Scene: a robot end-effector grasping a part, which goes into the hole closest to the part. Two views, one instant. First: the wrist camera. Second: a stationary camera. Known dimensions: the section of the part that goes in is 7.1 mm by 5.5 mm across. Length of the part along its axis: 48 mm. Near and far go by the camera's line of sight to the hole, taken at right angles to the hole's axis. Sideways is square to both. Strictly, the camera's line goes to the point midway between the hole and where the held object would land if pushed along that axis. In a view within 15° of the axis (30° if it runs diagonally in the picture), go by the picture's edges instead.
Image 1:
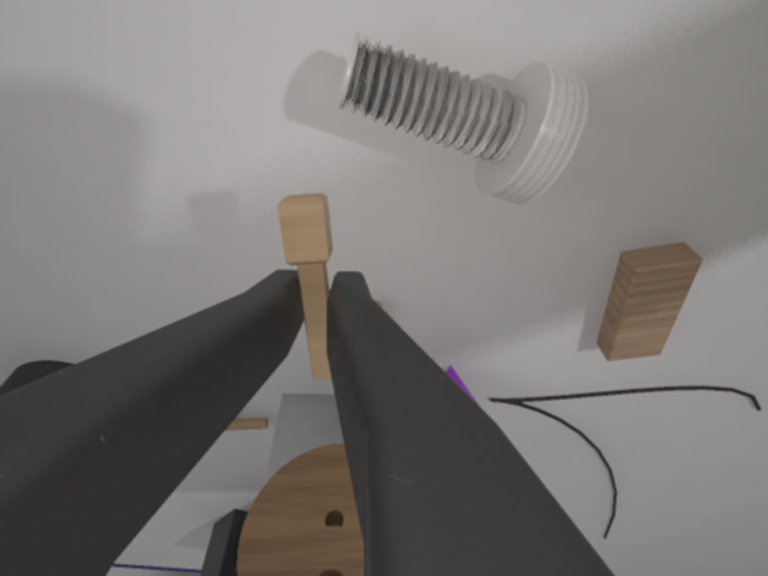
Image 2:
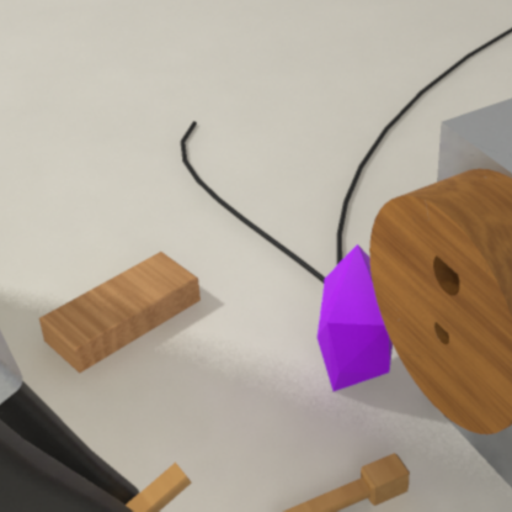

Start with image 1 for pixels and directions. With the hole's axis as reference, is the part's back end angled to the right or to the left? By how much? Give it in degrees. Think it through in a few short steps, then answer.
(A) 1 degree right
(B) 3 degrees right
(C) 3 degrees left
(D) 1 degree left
Leading end at x=325, y=375
30 mm back along its center line: x=312, y=270
If it were straight, that would be at x=319, y=292
The difference has a component of 6.2 px to the left
At about 4.36 px/mm, that's 6.2 / 4.36 = 1.4 mm
Its back end leans asin(1.4 / 30) = 3° that way, so its leading end points to the right
=> C
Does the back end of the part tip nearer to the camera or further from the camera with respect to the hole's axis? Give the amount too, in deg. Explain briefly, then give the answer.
Leading end at x=325, y=375
30 mm back along its center line: x=312, y=270
If it were straight, that would be at x=319, y=292
The difference has a component of 27.8 px further from the camera
At about 2.71 px/mm, that's 27.8 / 2.71 = 10.3 mm
Its back end leans asin(10.3 / 30) = 20° that way, so its leading end points nearer to the camera
=> further, 20 degrees
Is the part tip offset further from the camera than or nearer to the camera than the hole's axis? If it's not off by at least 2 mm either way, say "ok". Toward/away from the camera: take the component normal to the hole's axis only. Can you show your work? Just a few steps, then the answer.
Image 1: leading end at x=325, y=375, hole at x=334, y=519
Image 2: leading end at x=183, y=472, hole at x=441, y=333
Let g be the gap along the axis, d the offset away from image 1's camera, and s the offset to the right in image 1
s ≈ 0.4 mm
In image 1 it looks 33.9 mm out along the axis: 0.32 g + 0.95 d = 33.9
In image 2 it looks 77.6 mm out along the axis: 0.88 g + 0.32 d + 0.35 s = 77.6
Solving: g = 85.5 mm, d = 6.9 mm
=> further
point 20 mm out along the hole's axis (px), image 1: x=332, y=499
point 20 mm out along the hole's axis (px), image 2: x=386, y=358
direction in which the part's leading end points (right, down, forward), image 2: [0.74, -0.60, 0.31]
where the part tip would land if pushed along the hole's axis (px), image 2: x=441, y=350
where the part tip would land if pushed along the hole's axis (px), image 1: x=334, y=502
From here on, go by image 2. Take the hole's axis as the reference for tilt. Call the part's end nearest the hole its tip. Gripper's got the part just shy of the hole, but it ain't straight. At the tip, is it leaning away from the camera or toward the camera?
Toward
